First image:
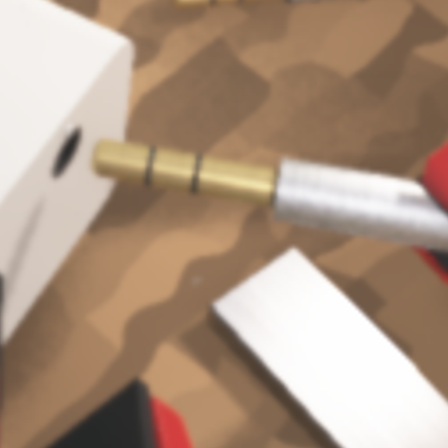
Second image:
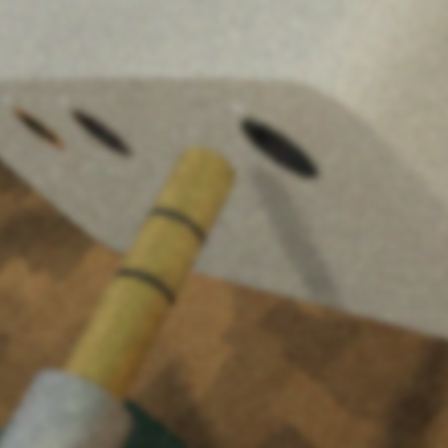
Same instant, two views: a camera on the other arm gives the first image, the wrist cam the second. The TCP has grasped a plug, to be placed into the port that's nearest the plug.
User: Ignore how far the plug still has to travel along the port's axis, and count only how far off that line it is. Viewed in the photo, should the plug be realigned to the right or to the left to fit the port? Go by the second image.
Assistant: Right
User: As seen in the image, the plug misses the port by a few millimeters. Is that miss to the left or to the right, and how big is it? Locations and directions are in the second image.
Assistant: To the left, 4.9 mm
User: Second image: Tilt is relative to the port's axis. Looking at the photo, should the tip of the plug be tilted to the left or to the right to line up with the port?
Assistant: To the right.
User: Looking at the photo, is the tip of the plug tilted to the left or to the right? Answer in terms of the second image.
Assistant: To the left.
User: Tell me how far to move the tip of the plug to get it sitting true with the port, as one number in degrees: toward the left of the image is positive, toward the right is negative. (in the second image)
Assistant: -7°
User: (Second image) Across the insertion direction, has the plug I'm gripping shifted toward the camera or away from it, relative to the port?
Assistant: It has shifted toward the camera.
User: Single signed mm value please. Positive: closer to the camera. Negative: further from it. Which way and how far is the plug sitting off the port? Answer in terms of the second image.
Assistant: 0.9
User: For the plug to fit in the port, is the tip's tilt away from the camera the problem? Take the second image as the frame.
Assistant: Yes
